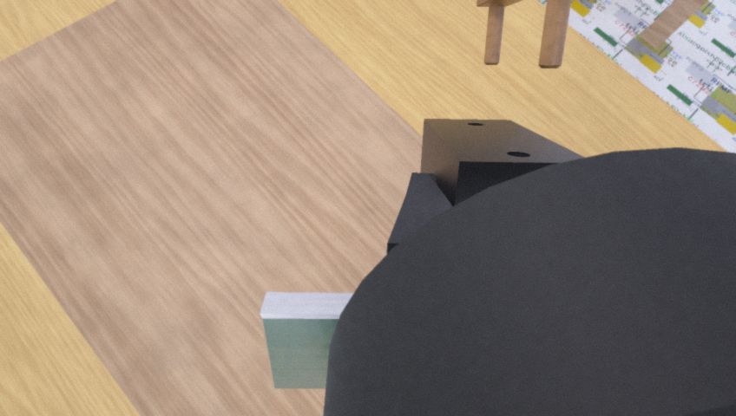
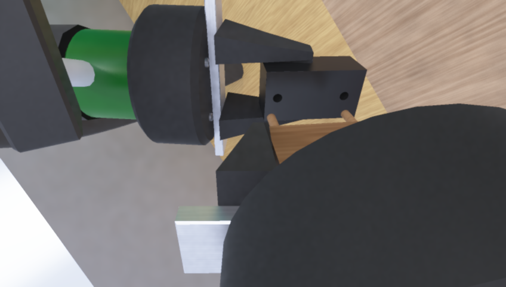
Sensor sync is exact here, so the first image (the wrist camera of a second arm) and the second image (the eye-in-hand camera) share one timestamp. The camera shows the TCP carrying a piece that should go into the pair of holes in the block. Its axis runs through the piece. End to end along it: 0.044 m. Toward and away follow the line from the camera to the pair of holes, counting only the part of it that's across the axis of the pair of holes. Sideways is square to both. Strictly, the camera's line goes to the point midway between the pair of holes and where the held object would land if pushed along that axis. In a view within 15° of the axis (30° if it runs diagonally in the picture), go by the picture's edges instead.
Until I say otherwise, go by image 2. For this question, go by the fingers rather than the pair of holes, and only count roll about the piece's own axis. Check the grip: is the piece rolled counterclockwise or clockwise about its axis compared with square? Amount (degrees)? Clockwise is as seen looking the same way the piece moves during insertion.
0.1° clockwise

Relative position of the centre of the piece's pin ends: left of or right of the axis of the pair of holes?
left

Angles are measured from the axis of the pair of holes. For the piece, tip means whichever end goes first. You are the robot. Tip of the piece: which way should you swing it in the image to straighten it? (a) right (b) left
a

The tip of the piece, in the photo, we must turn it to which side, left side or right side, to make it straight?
right
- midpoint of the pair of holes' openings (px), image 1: [493, 136]
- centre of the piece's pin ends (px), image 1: [514, 66]
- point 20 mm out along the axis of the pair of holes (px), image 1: [503, 60]
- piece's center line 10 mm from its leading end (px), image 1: [520, 21]
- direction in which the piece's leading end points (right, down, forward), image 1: [0.01, 0.94, 0.35]
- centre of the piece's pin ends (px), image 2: [308, 115]
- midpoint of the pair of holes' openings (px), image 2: [311, 97]
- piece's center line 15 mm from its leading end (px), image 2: [318, 130]
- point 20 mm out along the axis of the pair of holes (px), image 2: [322, 114]
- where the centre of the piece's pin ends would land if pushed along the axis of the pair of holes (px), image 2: [299, 98]
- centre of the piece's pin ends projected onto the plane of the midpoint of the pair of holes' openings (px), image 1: [503, 142]
